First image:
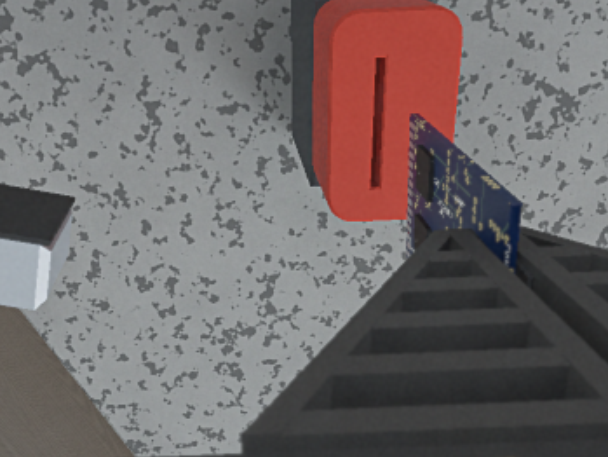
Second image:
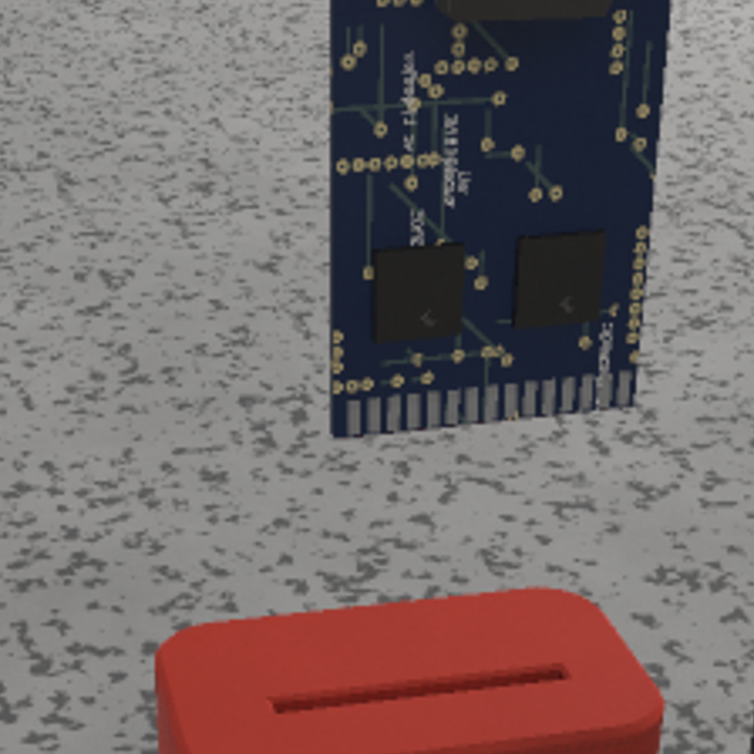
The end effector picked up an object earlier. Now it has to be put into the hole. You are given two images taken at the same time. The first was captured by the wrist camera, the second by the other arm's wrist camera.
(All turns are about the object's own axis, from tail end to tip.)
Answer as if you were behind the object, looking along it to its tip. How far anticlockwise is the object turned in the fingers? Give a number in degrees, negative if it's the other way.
+2
